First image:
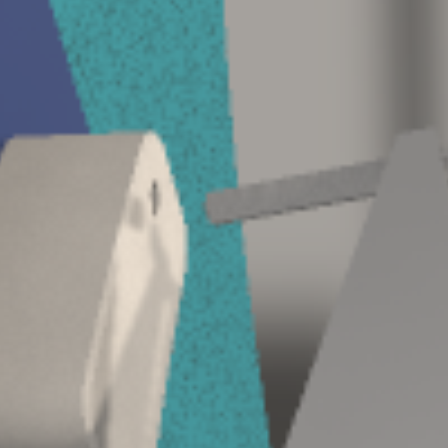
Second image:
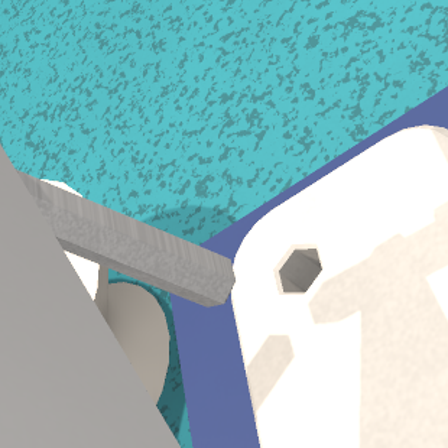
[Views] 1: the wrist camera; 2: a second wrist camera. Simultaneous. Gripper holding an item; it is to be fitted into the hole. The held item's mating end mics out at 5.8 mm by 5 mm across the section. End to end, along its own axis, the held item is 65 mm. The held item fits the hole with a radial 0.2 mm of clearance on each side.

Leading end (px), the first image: (210, 209)
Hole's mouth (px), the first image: (156, 198)
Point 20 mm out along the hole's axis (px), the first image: (270, 195)
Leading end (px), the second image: (221, 284)
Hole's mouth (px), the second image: (297, 269)
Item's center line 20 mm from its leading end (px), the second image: (67, 221)
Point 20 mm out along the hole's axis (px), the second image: (184, 187)
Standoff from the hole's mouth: 11.1 mm
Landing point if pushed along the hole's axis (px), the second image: (284, 326)
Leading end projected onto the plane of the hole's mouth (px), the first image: (145, 211)
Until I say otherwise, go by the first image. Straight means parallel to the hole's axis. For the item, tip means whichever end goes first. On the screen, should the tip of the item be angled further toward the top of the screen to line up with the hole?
Yes
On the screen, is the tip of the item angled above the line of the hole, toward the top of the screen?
No
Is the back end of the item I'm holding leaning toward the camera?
Yes.
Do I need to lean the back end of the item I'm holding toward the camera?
No.
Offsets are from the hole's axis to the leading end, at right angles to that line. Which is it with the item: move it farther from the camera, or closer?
Move it farther from the camera, 6.8 mm.
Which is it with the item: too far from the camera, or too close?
Too close to the camera, 6.8 mm.
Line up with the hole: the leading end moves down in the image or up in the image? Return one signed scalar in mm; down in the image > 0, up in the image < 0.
-2.1
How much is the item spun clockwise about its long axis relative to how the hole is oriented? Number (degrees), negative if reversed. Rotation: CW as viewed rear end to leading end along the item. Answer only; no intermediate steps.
-3
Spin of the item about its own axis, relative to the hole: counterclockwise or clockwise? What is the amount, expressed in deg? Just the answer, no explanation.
Counterclockwise, 3°
